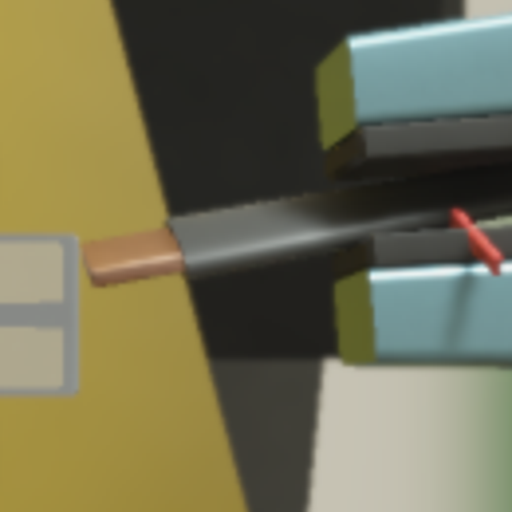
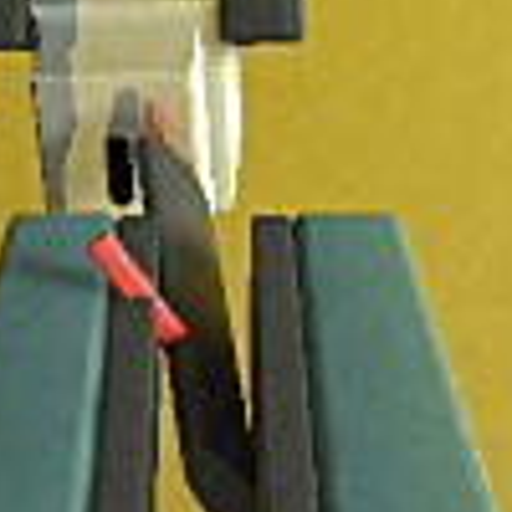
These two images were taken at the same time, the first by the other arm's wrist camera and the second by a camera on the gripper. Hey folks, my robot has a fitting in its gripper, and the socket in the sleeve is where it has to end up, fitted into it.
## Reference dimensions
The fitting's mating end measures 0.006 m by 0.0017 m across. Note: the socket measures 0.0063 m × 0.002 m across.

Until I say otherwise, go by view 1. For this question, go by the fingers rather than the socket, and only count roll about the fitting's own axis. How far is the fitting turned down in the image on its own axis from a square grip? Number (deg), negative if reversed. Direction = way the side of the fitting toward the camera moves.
31
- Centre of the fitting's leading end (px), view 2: (163, 128)
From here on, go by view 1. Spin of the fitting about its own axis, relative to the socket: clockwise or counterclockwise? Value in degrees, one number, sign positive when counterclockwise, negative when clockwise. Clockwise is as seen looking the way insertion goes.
27
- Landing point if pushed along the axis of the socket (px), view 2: (164, 122)
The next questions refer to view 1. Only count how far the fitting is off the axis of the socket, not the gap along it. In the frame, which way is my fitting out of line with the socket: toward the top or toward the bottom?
top
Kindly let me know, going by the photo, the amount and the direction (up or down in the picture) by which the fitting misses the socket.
Up, 3.8 mm
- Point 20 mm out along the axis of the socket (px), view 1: (326, 315)
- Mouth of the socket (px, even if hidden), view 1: (70, 315)
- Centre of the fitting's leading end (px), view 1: (86, 265)
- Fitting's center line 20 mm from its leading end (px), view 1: (345, 218)
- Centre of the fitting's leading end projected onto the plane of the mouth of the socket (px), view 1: (74, 265)
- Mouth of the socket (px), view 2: (119, 171)
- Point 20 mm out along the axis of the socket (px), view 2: (81, 349)
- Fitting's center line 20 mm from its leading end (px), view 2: (192, 302)
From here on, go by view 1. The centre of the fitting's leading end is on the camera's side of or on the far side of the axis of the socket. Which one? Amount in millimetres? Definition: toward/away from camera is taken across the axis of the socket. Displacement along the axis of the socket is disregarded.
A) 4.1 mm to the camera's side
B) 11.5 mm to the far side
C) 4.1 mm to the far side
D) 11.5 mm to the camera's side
A
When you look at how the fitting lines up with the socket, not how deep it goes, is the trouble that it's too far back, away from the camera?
No
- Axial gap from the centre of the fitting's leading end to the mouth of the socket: 0.9 mm
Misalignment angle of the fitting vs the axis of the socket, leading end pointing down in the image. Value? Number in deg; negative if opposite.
10
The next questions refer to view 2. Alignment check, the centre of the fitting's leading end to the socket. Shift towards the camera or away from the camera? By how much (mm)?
5.0 mm away
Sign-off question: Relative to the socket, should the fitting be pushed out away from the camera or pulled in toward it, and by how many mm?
Out away from the camera, 5.0 mm
